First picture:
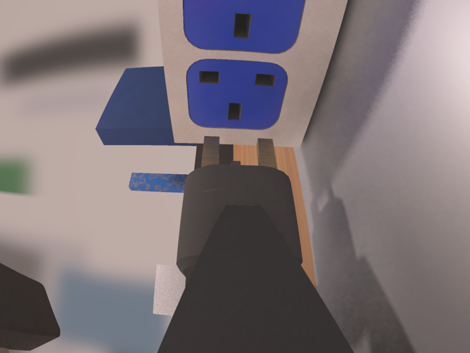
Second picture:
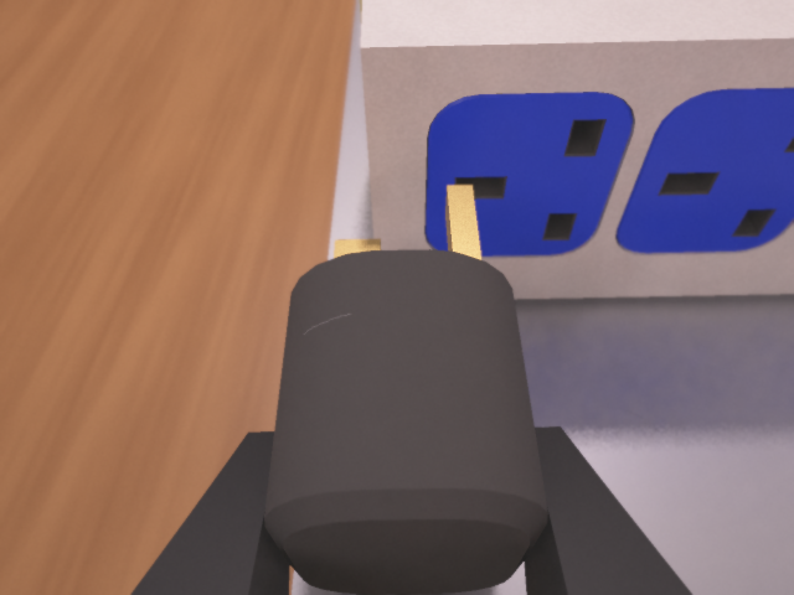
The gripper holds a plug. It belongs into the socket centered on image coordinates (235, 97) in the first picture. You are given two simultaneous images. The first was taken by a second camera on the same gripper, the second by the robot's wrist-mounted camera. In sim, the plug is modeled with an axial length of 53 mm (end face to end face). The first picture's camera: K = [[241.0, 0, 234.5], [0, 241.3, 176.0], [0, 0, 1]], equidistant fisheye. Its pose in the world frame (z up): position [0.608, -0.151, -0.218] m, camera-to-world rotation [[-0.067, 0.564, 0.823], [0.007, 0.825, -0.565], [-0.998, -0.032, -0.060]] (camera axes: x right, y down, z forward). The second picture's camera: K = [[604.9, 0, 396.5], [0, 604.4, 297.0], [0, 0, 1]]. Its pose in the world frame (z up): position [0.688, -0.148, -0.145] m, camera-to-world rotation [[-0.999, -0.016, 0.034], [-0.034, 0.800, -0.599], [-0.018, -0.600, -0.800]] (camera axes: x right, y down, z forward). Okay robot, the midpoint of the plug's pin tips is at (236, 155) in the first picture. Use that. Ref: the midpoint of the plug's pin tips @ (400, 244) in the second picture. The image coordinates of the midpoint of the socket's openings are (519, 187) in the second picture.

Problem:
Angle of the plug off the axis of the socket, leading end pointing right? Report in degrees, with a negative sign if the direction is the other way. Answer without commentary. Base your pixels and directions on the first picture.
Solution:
0
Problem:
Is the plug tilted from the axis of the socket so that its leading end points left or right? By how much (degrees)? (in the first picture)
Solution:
0°
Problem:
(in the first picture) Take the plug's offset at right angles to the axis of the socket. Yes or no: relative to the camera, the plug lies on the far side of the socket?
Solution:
Yes
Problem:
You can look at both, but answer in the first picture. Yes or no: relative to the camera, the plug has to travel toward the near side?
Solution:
Yes
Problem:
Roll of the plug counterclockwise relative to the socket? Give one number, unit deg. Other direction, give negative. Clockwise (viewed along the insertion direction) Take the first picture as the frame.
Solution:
0
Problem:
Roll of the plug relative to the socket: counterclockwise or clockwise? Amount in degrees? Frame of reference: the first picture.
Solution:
0°
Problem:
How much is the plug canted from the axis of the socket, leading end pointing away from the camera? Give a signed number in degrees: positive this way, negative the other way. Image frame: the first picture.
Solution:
0
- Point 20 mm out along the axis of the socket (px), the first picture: (236, 129)
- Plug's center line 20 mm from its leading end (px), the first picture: (237, 192)
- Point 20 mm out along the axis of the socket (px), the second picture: (535, 270)
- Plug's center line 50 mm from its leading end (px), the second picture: (406, 535)
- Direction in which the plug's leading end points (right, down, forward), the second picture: [-0.01, -0.80, 0.60]
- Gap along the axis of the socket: 12 mm
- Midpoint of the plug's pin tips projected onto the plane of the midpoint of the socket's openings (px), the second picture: (399, 196)
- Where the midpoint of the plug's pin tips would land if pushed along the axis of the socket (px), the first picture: (236, 136)
